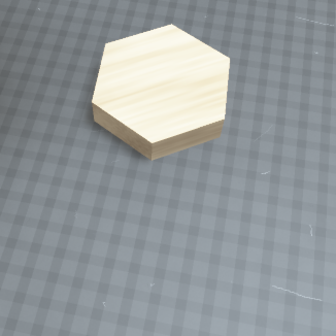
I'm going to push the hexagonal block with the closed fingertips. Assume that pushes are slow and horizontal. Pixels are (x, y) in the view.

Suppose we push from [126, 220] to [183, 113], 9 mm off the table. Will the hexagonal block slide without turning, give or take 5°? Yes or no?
No
